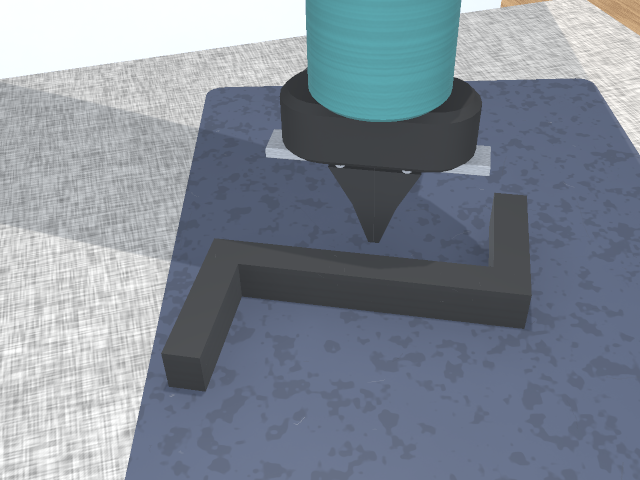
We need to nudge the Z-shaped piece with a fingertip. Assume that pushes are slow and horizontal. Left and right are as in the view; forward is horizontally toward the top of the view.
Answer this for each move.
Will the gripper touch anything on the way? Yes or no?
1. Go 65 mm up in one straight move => No
